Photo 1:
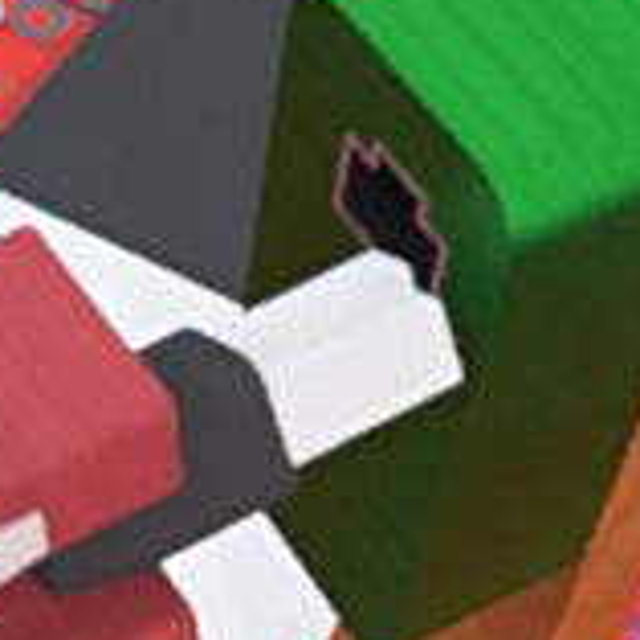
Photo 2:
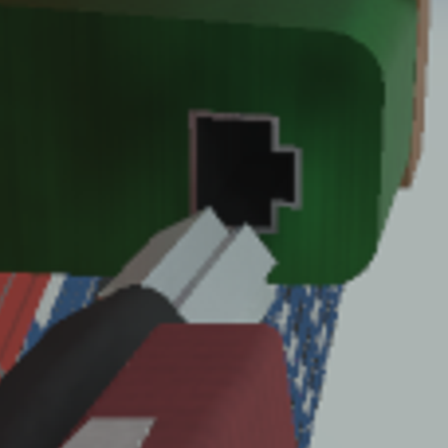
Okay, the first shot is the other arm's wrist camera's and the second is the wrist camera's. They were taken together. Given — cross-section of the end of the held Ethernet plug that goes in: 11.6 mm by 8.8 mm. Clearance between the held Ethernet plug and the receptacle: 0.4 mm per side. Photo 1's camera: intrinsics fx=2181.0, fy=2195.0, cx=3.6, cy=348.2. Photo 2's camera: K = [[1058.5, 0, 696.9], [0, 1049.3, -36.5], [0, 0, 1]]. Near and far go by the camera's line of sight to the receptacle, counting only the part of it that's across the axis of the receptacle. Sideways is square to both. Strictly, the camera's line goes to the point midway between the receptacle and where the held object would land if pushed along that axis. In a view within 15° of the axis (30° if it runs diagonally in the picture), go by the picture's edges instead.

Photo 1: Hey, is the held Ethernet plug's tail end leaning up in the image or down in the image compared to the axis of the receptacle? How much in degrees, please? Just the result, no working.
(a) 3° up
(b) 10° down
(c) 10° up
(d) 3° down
d
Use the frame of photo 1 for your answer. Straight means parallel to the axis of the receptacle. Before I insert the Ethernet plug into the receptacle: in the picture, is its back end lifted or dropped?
Dropped
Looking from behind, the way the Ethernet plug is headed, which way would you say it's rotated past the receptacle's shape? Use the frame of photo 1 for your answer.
Counterclockwise.
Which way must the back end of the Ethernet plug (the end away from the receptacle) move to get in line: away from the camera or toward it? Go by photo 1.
Toward it
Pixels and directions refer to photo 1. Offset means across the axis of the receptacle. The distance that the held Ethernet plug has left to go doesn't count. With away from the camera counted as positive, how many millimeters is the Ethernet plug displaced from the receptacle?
-4.0 mm
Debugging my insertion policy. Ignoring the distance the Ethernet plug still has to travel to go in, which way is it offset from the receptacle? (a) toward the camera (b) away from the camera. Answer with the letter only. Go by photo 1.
a
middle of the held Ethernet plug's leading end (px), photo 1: (411, 321)
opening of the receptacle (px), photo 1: (388, 225)
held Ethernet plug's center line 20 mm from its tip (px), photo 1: (185, 435)
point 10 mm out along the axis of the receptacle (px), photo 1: (281, 270)
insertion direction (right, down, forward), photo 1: [0.88, -0.36, 0.30]
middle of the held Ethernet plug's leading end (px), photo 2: (217, 264)
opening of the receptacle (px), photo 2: (234, 173)
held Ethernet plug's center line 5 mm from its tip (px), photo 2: (195, 293)
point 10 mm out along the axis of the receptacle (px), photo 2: (200, 225)
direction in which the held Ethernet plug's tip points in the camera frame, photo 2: [0.00, -0.28, 0.96]
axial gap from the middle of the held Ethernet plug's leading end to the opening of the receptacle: 3.5 mm
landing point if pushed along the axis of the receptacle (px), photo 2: (228, 245)
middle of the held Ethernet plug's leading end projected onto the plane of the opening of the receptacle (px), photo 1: (449, 304)
